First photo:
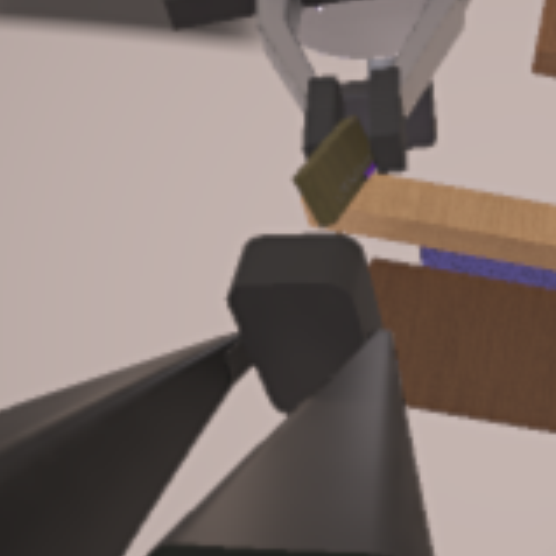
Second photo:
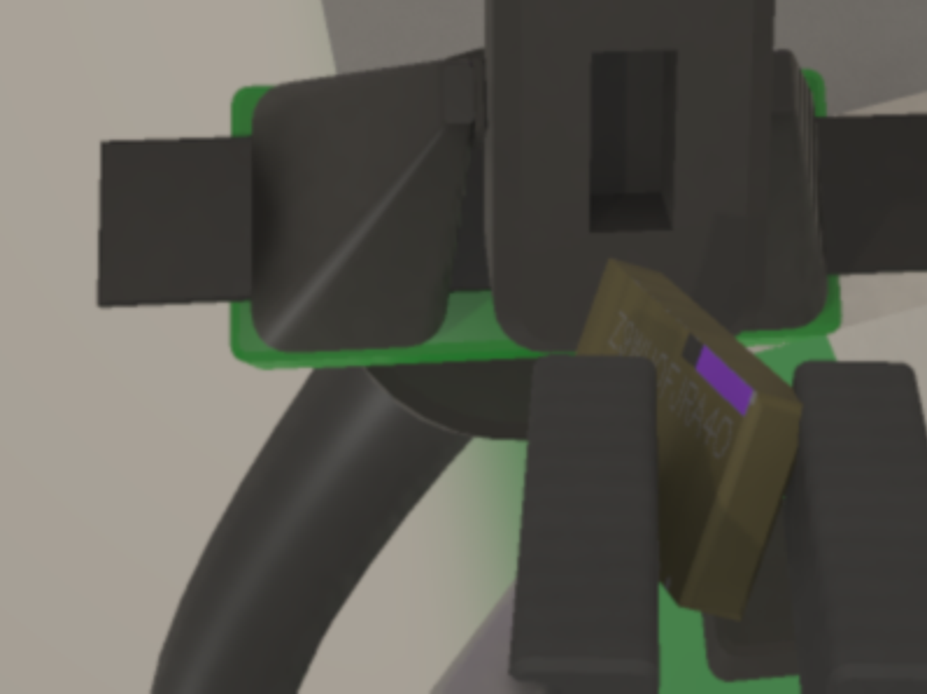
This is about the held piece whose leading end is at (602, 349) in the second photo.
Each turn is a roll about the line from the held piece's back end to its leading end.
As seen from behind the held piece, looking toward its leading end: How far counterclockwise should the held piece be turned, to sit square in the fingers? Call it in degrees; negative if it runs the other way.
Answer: +19.0
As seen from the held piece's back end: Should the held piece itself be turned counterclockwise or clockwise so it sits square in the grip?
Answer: counterclockwise
